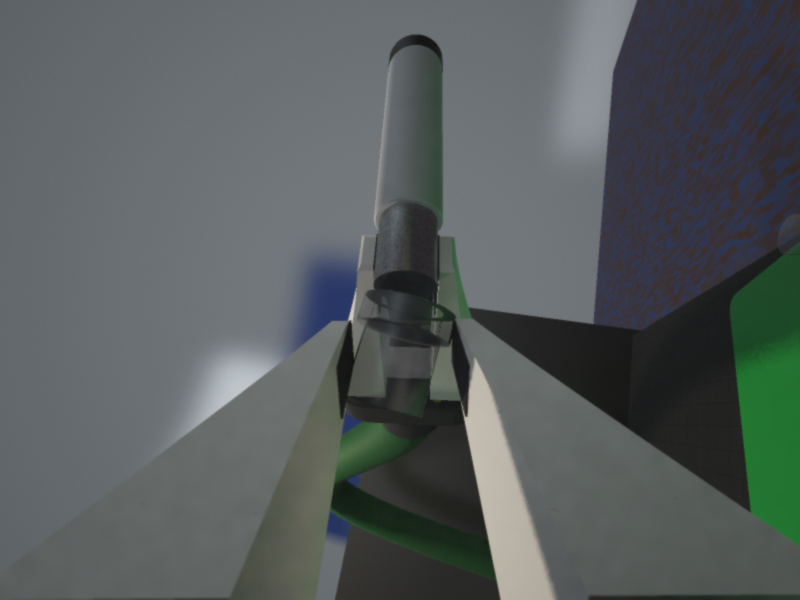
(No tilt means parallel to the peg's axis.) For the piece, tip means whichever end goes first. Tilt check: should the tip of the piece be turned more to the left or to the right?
left

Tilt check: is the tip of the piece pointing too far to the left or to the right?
right

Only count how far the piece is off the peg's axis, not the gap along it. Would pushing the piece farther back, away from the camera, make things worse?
Yes

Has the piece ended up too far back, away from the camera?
Yes

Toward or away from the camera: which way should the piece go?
Toward the camera

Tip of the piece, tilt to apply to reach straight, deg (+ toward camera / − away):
-13°

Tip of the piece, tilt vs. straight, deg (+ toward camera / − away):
13°

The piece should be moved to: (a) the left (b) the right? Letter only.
a

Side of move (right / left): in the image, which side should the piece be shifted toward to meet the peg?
Left
